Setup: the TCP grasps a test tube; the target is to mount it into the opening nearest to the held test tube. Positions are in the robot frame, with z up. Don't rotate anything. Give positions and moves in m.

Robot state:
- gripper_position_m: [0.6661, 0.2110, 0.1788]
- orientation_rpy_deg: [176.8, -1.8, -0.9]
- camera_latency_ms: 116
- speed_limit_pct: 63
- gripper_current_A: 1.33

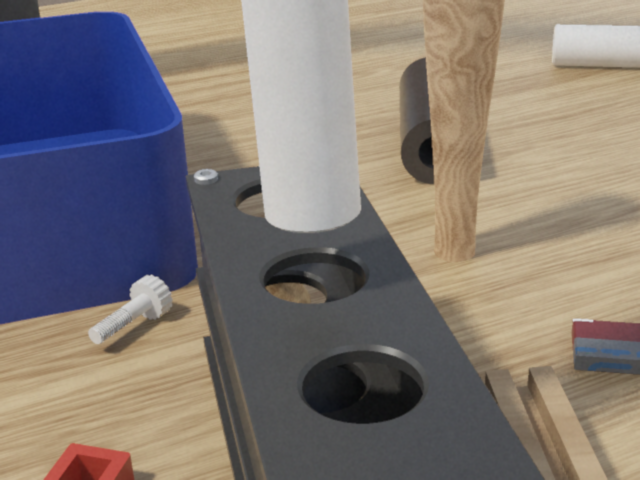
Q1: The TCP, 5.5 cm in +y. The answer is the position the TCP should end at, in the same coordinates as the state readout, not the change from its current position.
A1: [0.6661, 0.2660, 0.1788]
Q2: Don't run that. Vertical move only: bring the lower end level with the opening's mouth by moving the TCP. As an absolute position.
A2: [0.6661, 0.2110, 0.1618]
